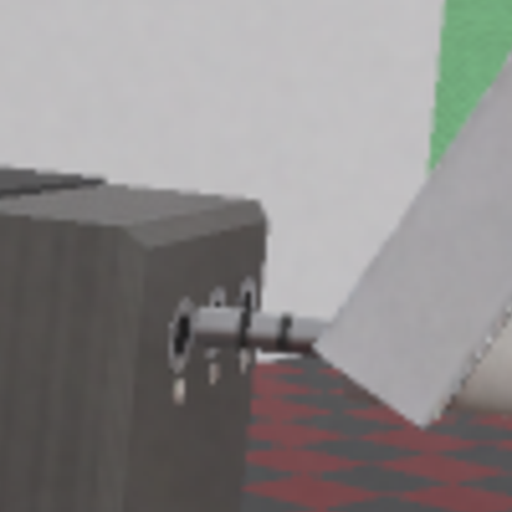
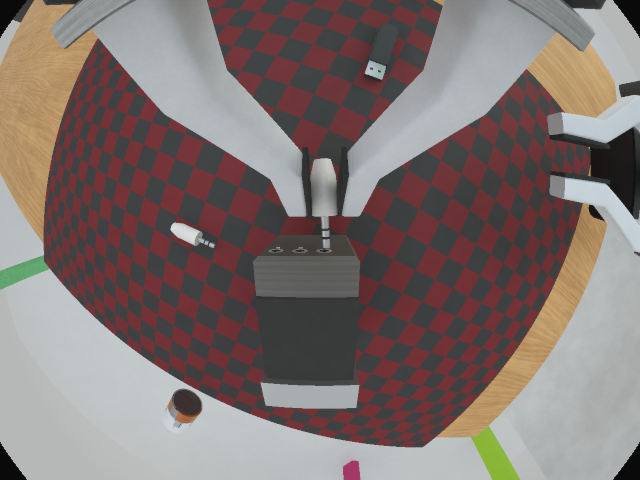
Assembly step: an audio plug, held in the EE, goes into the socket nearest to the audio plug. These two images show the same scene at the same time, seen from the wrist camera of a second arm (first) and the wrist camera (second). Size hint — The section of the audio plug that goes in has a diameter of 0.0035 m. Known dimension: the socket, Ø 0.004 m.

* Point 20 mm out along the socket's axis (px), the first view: [406, 361]
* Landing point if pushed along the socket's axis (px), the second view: [326, 251]

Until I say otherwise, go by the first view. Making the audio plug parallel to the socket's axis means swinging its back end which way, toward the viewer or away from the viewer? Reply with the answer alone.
Toward
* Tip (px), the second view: [326, 248]
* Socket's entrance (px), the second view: [324, 250]
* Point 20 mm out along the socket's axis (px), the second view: [324, 203]
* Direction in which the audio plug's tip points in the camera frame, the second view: [0.05, 0.98, 0.21]
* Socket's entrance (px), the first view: [181, 335]

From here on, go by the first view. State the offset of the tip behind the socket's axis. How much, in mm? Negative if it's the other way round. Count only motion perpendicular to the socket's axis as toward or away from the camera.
-1.0

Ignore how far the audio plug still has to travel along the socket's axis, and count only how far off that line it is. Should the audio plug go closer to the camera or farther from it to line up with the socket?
Farther
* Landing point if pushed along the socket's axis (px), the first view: [179, 323]
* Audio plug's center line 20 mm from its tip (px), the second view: [324, 200]
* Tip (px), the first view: [194, 325]
